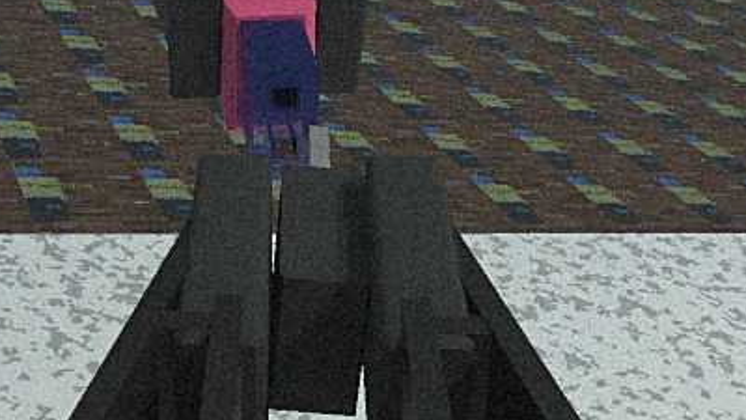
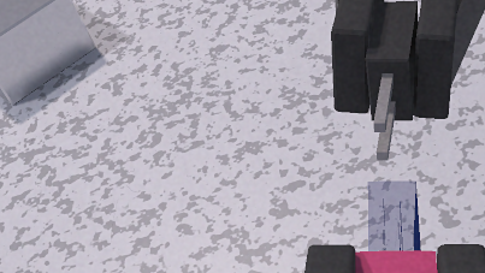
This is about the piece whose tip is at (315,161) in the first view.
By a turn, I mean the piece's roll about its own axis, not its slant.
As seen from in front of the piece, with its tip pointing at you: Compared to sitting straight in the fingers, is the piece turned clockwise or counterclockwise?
Counterclockwise
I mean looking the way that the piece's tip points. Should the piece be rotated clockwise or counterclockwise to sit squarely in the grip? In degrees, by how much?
4° counterclockwise
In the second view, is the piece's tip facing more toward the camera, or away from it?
Toward
